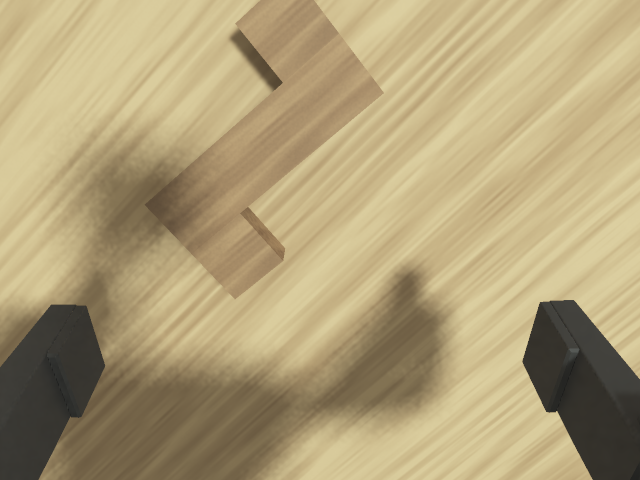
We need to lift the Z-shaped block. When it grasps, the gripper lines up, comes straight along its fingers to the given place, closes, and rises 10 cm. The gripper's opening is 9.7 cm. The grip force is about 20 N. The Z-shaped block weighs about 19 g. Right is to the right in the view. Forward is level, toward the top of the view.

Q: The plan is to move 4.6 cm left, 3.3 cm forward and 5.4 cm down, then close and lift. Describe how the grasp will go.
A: A finger hits the Z-shaped block on the way in.

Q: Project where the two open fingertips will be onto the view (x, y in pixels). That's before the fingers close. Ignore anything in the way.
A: [4, 155] and [322, 153]

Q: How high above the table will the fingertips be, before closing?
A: 0.9 cm

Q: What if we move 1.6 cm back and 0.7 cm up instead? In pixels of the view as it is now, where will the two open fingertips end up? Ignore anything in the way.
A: [94, 414] and [533, 409]
